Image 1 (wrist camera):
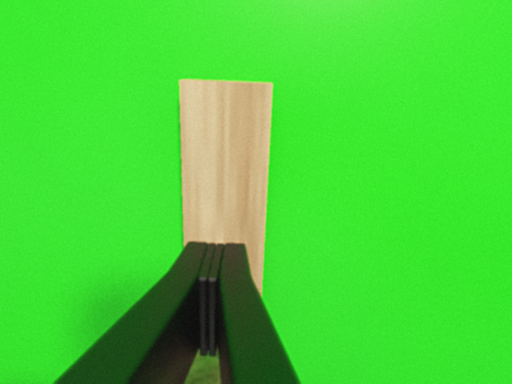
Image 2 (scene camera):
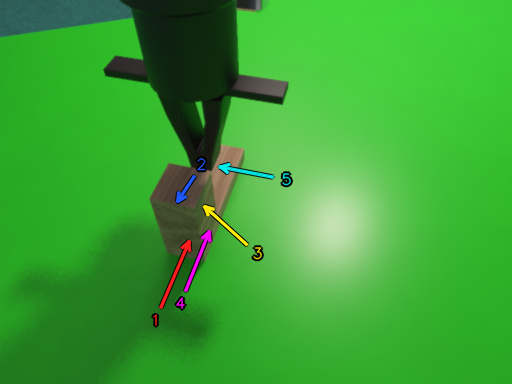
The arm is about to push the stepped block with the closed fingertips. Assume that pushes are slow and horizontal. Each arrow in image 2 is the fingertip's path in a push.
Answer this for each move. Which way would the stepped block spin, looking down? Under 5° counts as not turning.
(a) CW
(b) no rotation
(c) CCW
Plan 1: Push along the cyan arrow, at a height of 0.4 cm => c
